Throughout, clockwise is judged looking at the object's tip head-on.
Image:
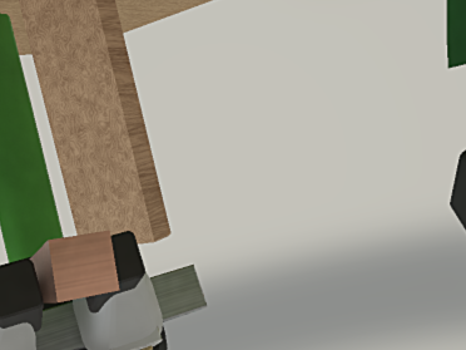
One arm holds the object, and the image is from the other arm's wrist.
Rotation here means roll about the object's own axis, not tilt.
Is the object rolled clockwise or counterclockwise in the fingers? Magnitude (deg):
6° clockwise
